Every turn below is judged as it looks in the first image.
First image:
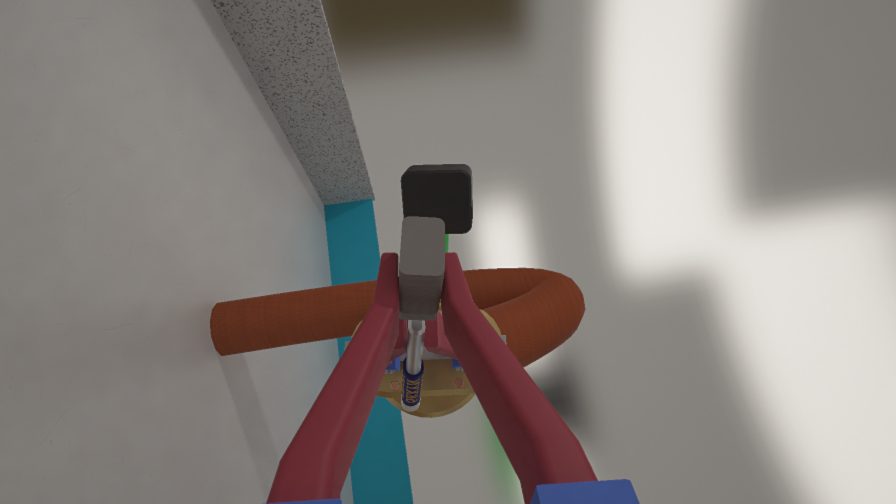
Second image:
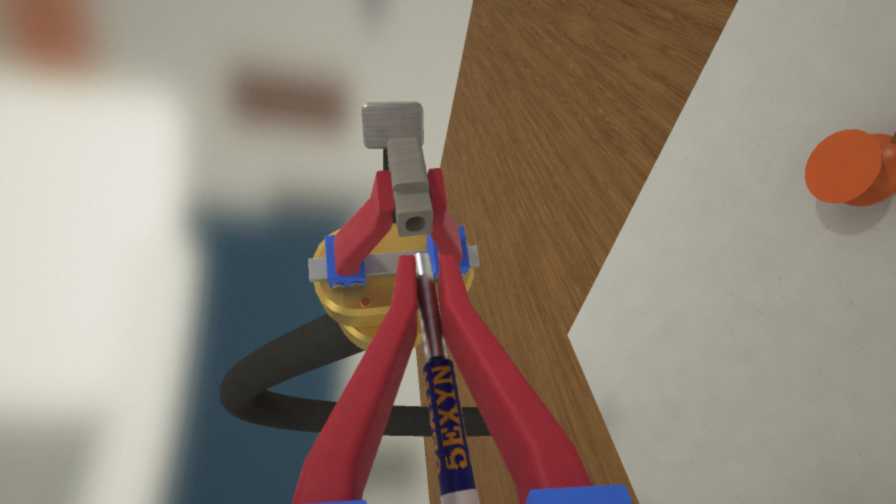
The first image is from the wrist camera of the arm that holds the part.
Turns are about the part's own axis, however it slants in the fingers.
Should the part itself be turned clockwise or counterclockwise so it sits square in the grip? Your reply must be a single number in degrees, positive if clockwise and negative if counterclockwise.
-4.1
